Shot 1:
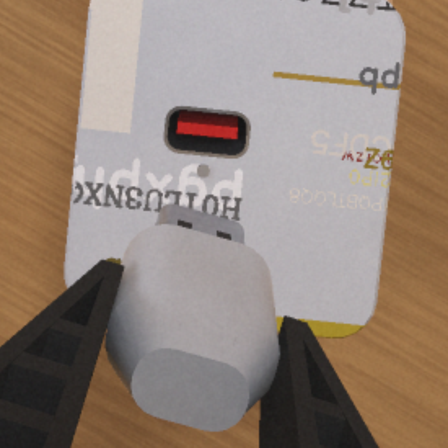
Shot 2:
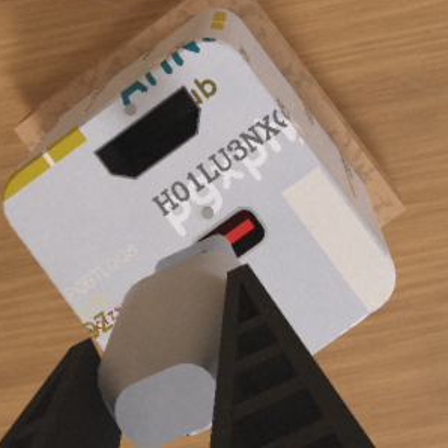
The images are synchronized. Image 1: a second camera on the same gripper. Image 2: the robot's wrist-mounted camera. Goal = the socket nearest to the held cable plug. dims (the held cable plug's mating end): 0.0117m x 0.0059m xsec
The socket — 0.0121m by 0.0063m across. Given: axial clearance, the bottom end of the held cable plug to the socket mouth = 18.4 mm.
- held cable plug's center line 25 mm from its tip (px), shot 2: [173, 377]
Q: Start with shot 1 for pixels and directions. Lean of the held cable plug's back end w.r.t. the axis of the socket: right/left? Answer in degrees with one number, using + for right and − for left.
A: 1
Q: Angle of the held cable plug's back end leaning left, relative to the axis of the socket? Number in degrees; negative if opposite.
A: -1
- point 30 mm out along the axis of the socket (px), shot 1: [197, 226]
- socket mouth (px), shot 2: [229, 241]
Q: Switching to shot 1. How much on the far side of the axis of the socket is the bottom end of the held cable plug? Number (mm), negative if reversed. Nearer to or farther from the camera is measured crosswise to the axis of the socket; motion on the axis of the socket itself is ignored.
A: 6.5
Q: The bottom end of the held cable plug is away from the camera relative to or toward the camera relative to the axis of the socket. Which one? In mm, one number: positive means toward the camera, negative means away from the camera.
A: -6.5
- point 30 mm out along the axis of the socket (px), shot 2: [222, 350]
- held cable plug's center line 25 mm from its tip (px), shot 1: [192, 357]
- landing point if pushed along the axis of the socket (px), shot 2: [204, 210]
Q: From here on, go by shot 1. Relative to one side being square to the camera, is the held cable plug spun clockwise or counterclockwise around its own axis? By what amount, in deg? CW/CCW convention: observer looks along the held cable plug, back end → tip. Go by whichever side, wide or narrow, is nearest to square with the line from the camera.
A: clockwise, 13°
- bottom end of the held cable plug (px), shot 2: [196, 264]
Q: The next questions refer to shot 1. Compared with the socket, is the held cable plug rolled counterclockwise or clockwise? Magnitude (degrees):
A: clockwise, 11°
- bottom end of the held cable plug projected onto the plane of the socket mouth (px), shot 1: [204, 173]
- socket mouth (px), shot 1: [207, 132]
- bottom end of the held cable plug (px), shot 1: [198, 232]
